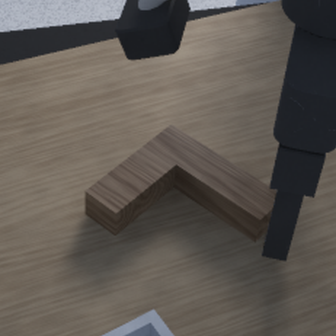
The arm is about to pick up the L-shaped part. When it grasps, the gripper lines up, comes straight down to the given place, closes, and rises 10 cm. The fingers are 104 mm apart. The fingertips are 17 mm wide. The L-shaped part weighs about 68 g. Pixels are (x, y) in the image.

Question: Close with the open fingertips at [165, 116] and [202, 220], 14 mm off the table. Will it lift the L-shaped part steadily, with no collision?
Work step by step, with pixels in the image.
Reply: Way in: clear.
The fingers overlap it by 10 mm from their tips.
Width at the pads: 62 mm
Once gripped, the pads press on it about 20° from head-on.
Weight: about 68 g
Center of mass: [181, 184], 21 mm horizontally from the middle of where it's gripped
The pads can hold that.
Answer: Yes
